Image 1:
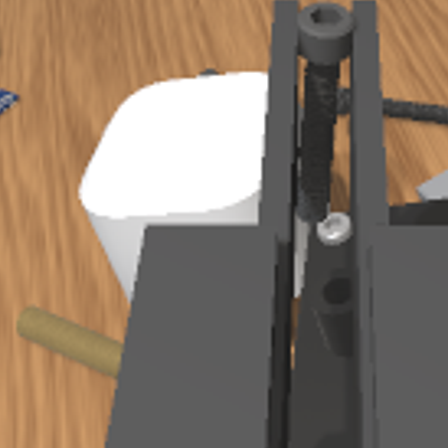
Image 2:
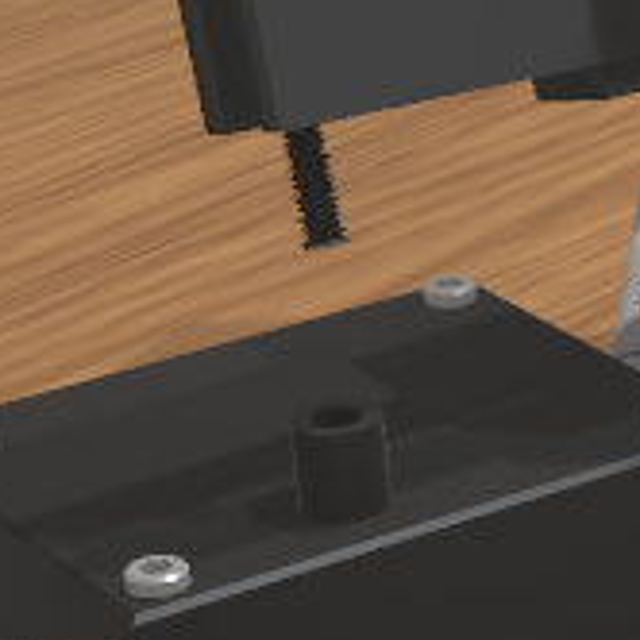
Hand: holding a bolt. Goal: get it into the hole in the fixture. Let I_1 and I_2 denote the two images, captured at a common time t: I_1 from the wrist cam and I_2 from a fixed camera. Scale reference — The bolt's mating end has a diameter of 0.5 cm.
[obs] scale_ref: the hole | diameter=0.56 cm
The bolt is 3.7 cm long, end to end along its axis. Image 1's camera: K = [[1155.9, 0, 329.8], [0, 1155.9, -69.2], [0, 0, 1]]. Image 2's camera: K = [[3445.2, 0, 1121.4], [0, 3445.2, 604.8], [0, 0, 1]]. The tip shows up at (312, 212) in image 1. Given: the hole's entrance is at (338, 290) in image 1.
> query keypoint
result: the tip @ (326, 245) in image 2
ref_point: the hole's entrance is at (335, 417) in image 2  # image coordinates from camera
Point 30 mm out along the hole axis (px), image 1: (288, 148)
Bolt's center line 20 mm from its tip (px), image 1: (319, 113)
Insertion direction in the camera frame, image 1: [0.25, 0.84, 0.48]
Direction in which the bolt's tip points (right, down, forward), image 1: [-0.06, 0.84, 0.55]
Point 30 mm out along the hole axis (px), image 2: (304, 138)
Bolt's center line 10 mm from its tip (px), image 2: (305, 147)
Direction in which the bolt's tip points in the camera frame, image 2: [0.17, 0.97, 0.19]
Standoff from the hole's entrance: 18.3 mm
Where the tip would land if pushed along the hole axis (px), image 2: (344, 411)
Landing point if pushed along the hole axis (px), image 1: (341, 296)
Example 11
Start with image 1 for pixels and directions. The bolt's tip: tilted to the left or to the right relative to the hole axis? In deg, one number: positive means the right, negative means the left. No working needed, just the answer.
-16
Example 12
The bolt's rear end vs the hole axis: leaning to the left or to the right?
Right
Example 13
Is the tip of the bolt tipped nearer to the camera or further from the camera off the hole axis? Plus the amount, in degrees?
8° further
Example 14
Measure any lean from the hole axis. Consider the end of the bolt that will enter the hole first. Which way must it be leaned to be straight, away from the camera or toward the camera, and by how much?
Toward the camera, 8°
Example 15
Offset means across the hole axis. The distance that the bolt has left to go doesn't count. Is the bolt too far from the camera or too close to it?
Too close to the camera, by 1.5 mm.
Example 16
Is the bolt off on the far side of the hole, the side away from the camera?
No
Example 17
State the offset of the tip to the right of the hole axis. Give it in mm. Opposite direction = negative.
0.1
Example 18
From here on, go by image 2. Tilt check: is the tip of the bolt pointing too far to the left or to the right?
right
